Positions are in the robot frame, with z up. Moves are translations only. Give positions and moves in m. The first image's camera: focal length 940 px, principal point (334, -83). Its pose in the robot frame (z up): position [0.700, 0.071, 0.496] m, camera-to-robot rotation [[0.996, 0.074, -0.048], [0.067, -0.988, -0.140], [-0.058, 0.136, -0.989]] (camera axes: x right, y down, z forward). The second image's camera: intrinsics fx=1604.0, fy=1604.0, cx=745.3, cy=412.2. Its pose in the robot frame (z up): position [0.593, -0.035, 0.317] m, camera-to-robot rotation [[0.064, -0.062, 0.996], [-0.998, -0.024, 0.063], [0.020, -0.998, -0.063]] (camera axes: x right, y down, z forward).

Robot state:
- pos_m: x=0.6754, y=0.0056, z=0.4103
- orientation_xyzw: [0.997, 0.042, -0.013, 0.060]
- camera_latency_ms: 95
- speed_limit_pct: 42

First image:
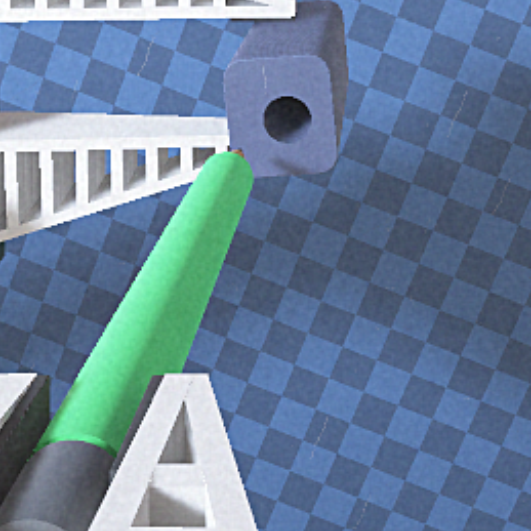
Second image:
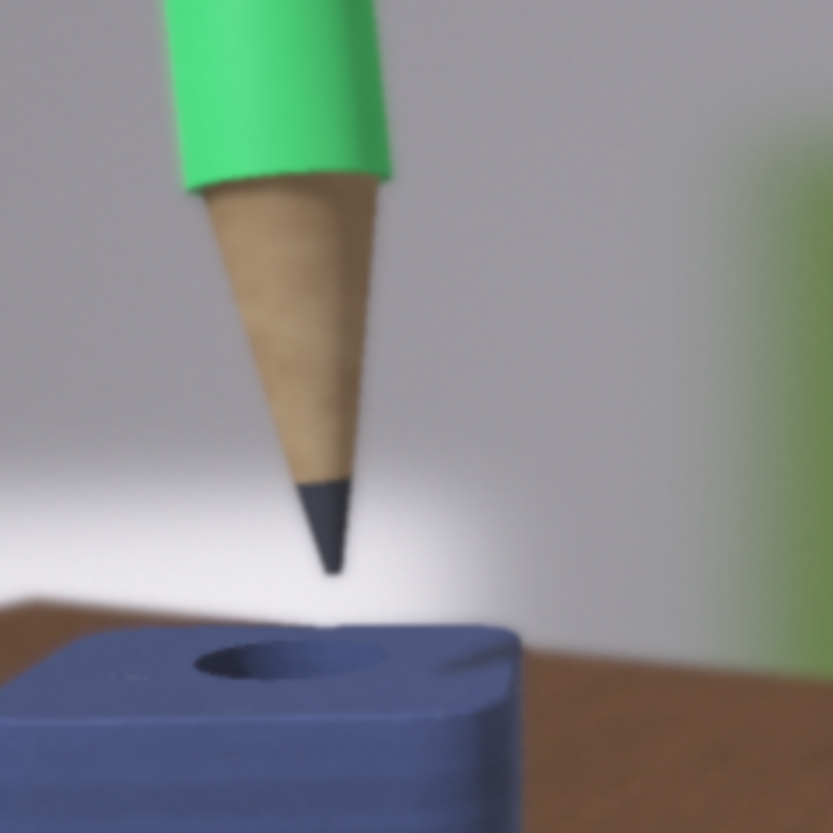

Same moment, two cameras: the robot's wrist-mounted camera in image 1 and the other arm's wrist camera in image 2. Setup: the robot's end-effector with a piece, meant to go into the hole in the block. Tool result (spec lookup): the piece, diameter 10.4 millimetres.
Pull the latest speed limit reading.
42%
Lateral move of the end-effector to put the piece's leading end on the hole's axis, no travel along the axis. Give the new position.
x=0.6847, y=0.0112, z=0.4102
